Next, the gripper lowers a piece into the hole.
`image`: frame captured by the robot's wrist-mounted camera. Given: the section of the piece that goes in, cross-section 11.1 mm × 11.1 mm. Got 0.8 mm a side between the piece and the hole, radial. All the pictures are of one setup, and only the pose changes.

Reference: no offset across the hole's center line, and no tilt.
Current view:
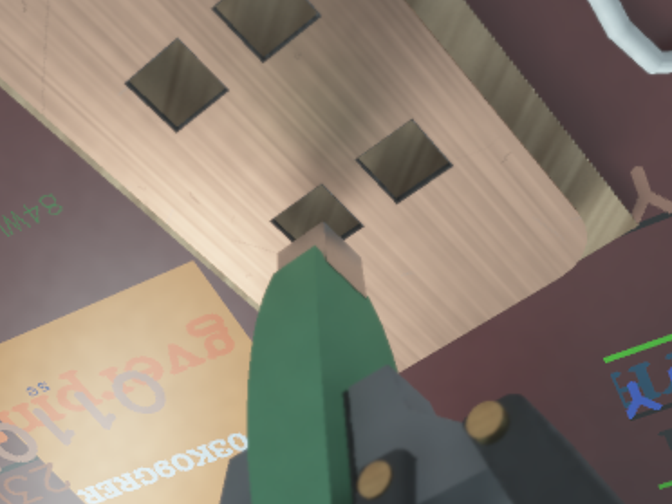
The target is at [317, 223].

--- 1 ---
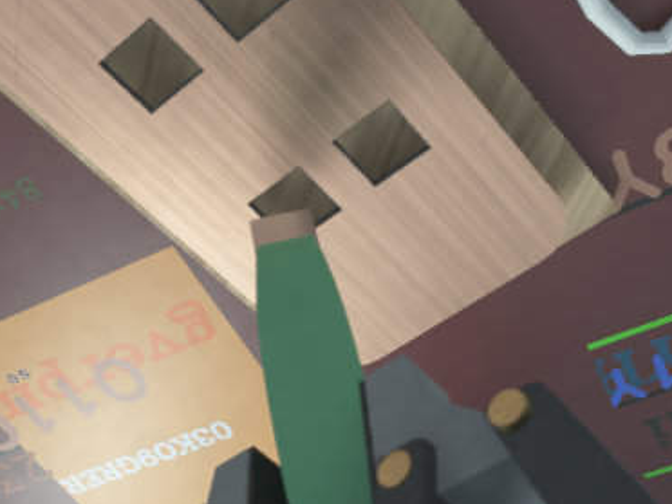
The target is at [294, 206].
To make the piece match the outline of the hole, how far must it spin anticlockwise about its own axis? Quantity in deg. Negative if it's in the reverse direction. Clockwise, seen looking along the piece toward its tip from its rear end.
31.5
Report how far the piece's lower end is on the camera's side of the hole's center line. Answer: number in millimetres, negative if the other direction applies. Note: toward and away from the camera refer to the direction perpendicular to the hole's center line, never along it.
1.2
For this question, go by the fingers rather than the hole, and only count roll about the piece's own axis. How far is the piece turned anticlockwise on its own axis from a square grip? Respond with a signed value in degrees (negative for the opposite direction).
-31.6
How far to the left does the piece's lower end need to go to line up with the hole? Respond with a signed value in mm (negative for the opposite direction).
-2.2
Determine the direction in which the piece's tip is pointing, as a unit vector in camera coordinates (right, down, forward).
[-0.13, -0.64, 0.76]

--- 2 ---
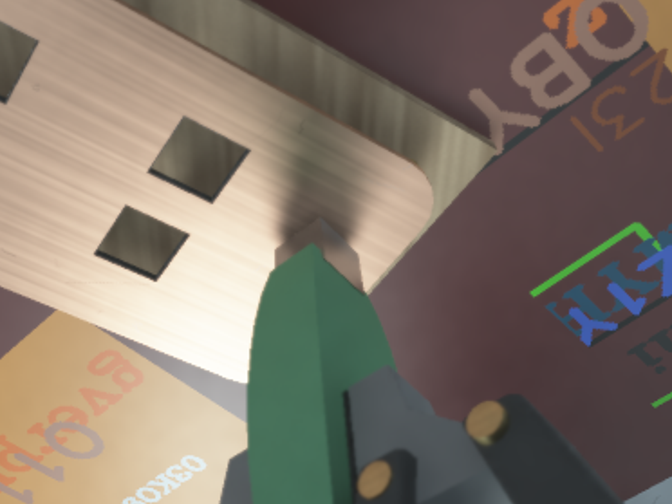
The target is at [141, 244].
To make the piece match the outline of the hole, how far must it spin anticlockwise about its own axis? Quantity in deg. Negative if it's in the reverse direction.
16.5
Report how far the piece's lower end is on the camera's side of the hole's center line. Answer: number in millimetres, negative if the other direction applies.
-0.8
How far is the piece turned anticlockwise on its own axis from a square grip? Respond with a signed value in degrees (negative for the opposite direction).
0.0
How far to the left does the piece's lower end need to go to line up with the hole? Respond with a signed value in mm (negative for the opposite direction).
32.4
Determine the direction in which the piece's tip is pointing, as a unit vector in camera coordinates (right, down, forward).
[-0.01, -0.56, 0.83]

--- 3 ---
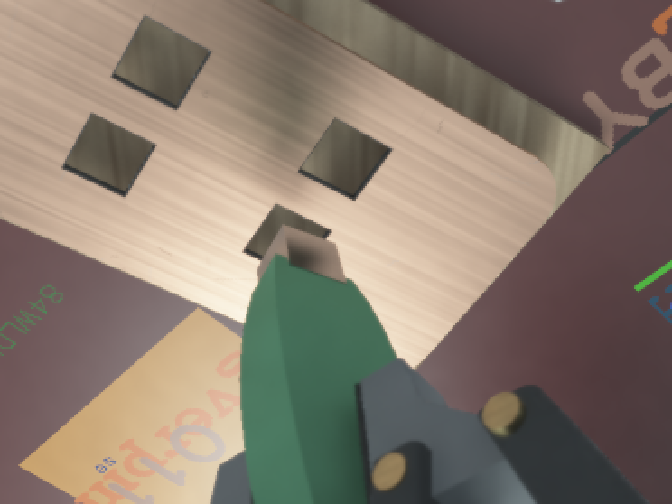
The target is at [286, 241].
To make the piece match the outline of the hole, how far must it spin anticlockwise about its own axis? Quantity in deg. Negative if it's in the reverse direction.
-4.6
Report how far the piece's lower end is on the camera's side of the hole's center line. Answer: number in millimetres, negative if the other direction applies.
4.5
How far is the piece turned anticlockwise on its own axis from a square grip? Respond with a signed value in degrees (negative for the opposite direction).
22.3
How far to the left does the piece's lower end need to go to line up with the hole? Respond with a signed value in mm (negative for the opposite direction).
1.3
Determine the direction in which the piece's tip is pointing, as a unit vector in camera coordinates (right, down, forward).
[-0.10, -0.54, 0.84]

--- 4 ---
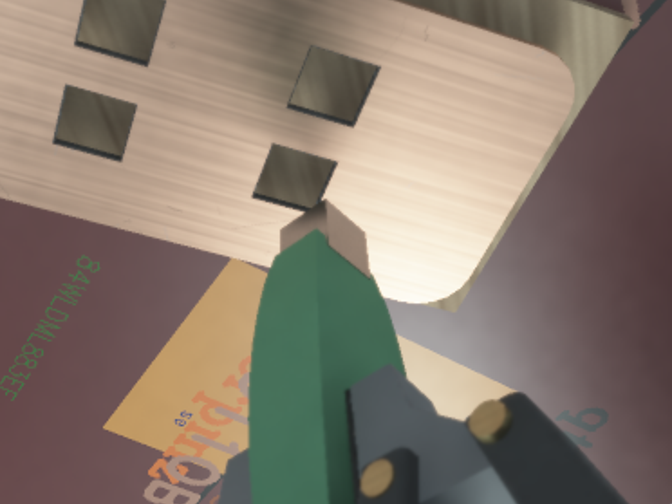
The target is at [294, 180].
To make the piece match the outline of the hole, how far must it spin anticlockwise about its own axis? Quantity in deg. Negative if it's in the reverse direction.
28.5
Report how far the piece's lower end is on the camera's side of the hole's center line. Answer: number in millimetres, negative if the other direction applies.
-2.7
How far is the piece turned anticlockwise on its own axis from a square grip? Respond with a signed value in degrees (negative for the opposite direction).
2.2
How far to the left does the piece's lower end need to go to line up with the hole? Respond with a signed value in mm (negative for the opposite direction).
4.8
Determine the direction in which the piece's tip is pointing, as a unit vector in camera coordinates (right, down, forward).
[0.00, -0.64, 0.77]

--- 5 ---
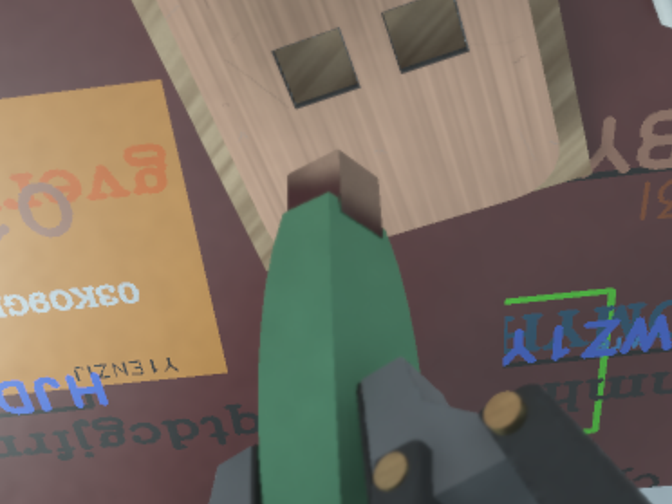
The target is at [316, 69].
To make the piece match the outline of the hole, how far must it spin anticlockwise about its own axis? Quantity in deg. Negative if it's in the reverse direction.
-20.9
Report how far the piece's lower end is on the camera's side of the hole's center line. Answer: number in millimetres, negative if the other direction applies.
-8.4
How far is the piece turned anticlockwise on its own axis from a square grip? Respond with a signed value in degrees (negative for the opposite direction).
2.9
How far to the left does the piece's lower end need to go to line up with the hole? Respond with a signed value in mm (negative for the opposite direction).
0.6
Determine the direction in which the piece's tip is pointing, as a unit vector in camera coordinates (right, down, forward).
[0.00, -0.84, 0.55]

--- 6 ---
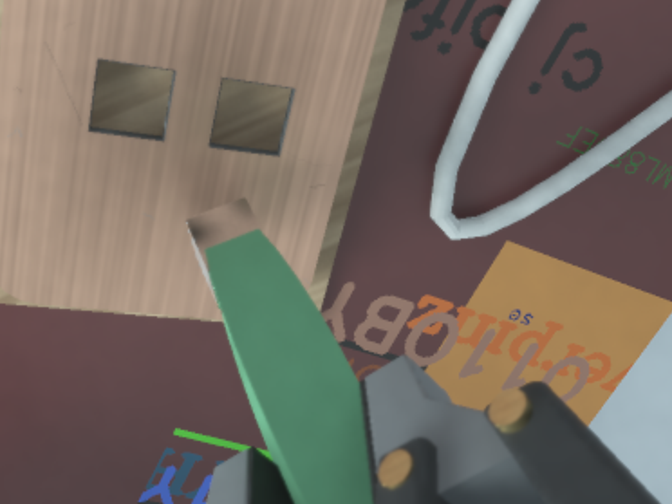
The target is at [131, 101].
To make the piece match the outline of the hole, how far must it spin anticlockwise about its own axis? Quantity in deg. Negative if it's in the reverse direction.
-24.3
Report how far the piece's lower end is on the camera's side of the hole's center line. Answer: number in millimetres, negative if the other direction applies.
-22.6
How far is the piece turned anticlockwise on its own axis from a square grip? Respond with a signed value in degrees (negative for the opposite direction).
-33.2
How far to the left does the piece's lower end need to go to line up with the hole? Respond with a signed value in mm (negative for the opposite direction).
12.0
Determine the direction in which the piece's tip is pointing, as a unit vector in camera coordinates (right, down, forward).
[-0.37, -0.68, 0.63]

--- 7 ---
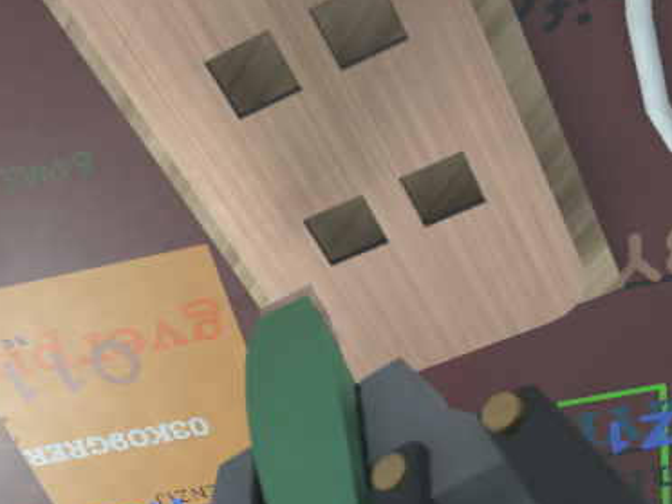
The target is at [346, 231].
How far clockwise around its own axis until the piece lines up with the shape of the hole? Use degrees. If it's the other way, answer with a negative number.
-1.3
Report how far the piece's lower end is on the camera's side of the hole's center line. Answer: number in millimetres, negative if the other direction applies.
-8.0
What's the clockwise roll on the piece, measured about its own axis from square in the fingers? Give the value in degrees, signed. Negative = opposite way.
12.9
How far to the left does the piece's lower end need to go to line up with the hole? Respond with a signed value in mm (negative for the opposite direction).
-10.9
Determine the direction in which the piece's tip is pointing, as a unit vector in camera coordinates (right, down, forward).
[-0.06, -0.27, 0.96]
